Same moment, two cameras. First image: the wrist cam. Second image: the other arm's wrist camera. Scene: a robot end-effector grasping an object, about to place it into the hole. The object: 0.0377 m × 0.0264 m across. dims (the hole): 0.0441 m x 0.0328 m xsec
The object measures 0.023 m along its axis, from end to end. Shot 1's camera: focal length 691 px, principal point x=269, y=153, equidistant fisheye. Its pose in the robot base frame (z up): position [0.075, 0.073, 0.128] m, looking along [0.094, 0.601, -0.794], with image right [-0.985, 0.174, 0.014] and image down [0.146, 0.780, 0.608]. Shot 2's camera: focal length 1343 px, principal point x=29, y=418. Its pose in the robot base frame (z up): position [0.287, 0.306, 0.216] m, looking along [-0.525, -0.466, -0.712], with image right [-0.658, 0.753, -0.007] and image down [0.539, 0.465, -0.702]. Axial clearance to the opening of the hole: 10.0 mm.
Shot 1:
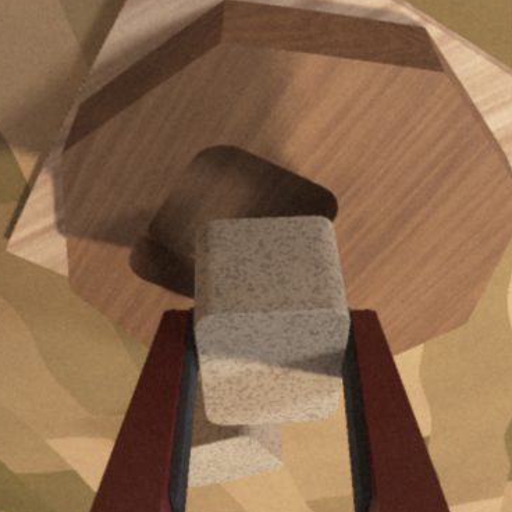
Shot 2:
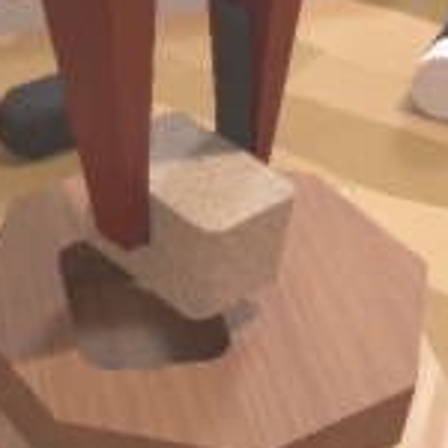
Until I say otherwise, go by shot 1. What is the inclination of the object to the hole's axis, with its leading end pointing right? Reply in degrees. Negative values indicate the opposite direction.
-3
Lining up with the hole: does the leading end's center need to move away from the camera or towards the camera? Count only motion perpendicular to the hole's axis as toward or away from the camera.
Towards
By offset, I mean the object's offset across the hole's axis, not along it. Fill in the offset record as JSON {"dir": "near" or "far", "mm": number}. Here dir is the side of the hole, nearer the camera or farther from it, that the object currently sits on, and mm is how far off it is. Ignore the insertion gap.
{"dir": "far", "mm": 2.9}
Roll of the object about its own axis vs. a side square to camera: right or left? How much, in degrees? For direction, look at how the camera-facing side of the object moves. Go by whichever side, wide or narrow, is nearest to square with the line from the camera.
Right, 2 degrees
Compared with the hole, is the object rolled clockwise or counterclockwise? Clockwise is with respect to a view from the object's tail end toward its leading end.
Counterclockwise
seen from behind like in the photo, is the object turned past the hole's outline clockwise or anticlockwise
anticlockwise
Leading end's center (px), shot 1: x=265, y=282
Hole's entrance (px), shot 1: x=229, y=237
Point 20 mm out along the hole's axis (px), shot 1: x=226, y=310
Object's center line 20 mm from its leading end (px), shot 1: x=271, y=362
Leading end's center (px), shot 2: x=179, y=255
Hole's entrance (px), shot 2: x=141, y=297
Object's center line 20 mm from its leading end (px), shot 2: x=191, y=178
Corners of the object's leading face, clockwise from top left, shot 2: x=77, y=234, x=165, y=193, x=284, y=277, x=196, y=325
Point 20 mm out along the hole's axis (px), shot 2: x=146, y=225
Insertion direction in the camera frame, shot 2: [0.01, 0.70, 0.71]
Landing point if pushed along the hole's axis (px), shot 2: x=176, y=291
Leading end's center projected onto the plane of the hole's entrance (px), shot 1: x=264, y=248
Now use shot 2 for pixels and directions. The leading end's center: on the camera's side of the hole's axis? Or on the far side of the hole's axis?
Far side
